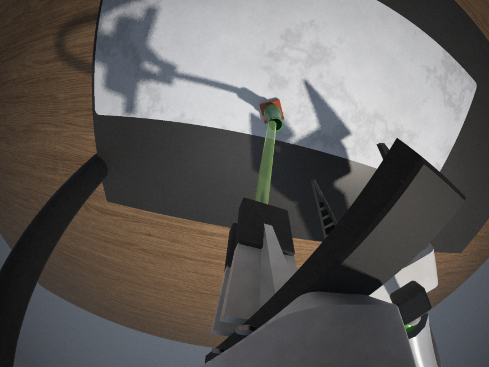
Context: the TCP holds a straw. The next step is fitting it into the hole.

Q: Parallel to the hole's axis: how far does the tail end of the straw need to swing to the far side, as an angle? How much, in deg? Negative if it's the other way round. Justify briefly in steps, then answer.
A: Tip at (272, 124)
50 mm back along its center line: (268, 151)
If it were straight, that would be at (276, 143)
The difference has a component of 5.9 px to the far side
At about 1.25 px/mm, that's 5.9 / 1.25 = 4.7 mm
Its tail end leans asin(4.7 / 50) = 5° that way, so its tip points to the near side
Answer: -5
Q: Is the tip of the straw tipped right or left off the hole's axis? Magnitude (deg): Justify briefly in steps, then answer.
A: Tip at (272, 124)
50 mm back along its center line: (268, 151)
If it were straight, that would be at (276, 143)
The difference has a component of 9.8 px left
At about 1.36 px/mm, that's 9.8 / 1.36 = 7.2 mm
Its tail end leans asin(7.2 / 50) = 8° that way, so its tip points right
Answer: right, 8 deg
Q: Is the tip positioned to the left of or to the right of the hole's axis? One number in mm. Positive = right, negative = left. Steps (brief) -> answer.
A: Tip at (272, 124), hole at (275, 124)
Gap along the axis ≈ 5.0 mm
Pushed straight in, it lands at (271, 122)
Its miss has a component of 3.2 px left
Scale that way ≈ 1.03 px/mm
Offset = 3.2 / 1.03 = 3.1 mm
Answer: -3.1
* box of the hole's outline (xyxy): [269, 118, 281, 130]
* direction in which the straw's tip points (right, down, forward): [0.12, -0.69, 0.72]
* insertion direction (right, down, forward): [0.00, -0.59, 0.80]
